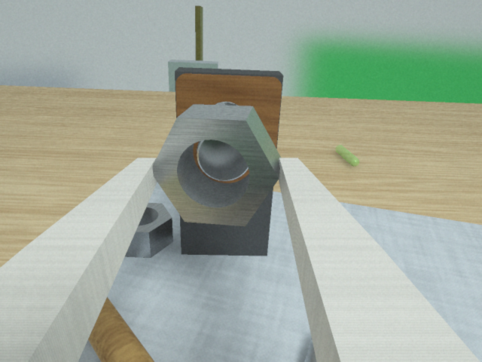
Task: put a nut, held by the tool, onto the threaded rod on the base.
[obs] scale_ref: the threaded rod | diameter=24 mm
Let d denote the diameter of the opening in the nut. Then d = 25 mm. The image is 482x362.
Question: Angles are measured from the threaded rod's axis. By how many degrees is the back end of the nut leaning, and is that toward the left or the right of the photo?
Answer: 10°, toward the left.

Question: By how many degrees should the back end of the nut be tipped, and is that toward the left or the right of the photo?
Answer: 10°, toward the right.

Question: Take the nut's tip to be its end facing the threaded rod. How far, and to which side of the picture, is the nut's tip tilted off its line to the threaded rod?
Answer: 10° to the right

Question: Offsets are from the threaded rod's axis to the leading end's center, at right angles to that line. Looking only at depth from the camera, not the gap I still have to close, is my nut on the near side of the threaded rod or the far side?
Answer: It's on the near side.

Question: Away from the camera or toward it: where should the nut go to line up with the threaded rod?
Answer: Away from it
